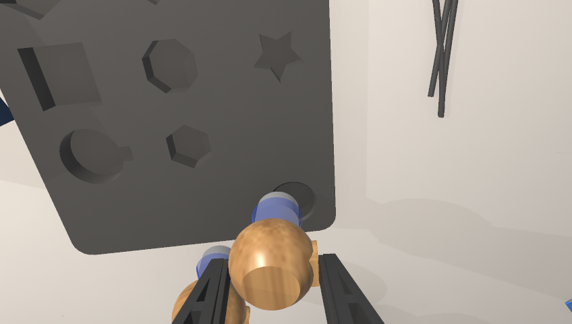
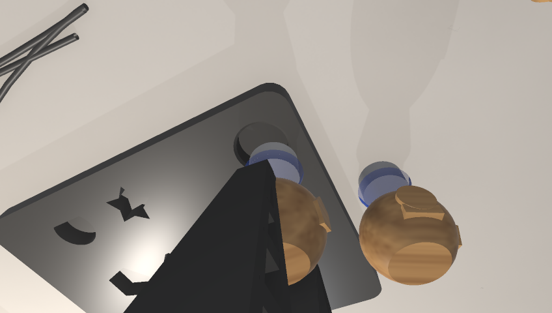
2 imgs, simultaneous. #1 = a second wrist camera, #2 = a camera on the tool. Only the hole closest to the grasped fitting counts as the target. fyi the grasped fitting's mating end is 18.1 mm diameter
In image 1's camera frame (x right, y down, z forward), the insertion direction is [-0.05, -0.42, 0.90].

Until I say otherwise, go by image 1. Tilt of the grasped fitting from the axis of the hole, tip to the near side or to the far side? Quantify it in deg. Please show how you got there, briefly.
If it were straight, the grasped fitting would be seen about 33° from end-on
It's seen about 33° from end-on
Its tail end leans 33 - 33 = 0°
Answer: 0 deg
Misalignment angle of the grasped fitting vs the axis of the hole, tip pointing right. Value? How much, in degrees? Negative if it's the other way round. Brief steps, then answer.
Tip at [278, 208]
30 mm back along its center line: [273, 254]
If it were straight, that would be at [280, 254]
The difference has a component of 7.2 px left
At about 2.8 px/mm, that's 7.2 / 2.8 = 2.6 mm
Its tail end leans asin(2.6 / 30) = 5° that way, so its tip points right
Answer: 5
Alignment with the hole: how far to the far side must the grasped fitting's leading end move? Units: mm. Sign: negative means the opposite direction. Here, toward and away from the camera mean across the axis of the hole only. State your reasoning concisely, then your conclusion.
Image 1: tip at [278, 208], hole at [292, 203]
Image 2: tip at [273, 161], hole at [262, 148]
Let g be the gap along the axis, d the offset away from image 1's camera, and s the offset to the right in image 1
s ≈ -6.5 mm
In image 1 it looks 1.5 mm out along the axis: 0.54 g + 0.84 d + 0.03 s = 1.5
In image 2 it looks 4.4 mm out along the axis: 0.48 g - 0.48 d - 0.73 s = 4.4
Solving: g = 0.8 mm, d = 1.5 mm
Answer: -1.5
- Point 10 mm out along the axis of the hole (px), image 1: [294, 216]
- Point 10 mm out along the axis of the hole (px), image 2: [260, 162]
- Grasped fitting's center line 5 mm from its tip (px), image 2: [273, 169]
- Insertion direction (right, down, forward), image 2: [0.02, -0.50, 0.87]
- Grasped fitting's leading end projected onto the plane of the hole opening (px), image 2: [273, 160]
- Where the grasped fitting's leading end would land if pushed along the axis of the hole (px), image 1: [278, 207]
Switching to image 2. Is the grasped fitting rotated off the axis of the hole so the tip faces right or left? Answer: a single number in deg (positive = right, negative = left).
-2
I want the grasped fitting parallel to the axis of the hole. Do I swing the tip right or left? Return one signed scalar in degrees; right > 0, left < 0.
2
